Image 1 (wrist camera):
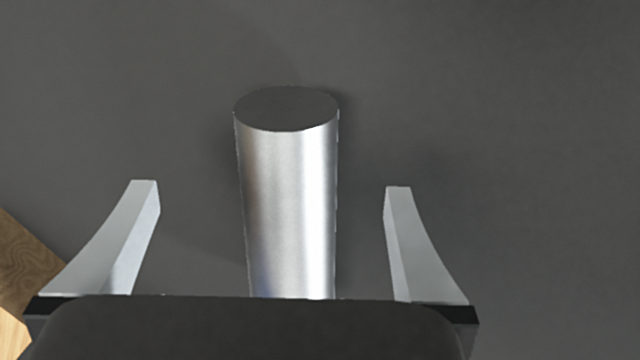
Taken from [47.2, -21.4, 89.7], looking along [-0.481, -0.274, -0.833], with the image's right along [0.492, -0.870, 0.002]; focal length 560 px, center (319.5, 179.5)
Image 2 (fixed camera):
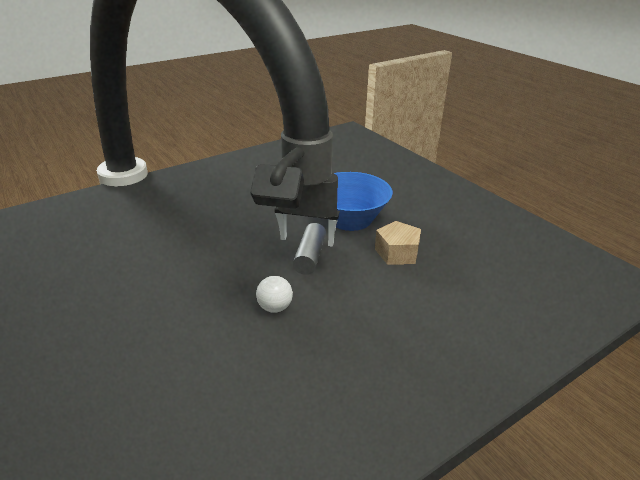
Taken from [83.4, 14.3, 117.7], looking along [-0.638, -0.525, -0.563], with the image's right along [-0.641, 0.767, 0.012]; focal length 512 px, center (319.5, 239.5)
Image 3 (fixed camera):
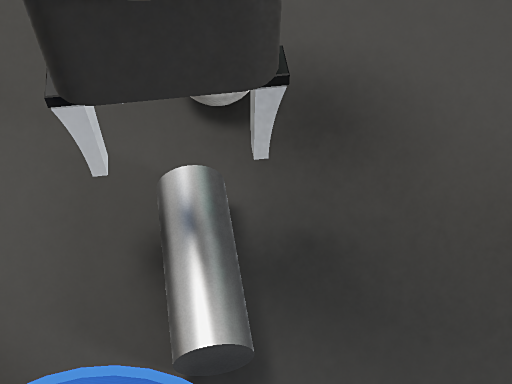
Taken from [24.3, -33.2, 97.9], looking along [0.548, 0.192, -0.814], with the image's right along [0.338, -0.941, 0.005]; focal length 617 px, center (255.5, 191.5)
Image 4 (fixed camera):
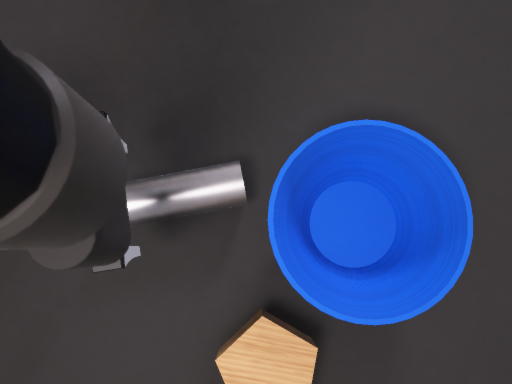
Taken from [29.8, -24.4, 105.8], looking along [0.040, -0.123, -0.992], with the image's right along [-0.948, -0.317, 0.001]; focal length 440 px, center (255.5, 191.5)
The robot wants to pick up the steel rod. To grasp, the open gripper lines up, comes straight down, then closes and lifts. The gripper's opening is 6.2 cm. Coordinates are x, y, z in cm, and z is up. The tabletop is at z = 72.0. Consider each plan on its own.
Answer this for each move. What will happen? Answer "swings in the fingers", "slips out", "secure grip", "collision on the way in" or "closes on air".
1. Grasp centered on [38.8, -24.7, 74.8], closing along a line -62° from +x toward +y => slips out
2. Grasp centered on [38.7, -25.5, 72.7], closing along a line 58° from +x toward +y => collision on the way in
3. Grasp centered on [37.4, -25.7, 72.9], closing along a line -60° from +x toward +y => secure grip
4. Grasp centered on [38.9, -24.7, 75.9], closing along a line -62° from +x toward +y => closes on air
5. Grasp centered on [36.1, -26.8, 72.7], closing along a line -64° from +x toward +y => secure grip
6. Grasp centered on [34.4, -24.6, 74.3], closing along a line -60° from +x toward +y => collision on the way in
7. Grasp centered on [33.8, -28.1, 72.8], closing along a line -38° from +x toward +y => swings in the fingers
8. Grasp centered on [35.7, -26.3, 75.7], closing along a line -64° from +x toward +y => closes on air
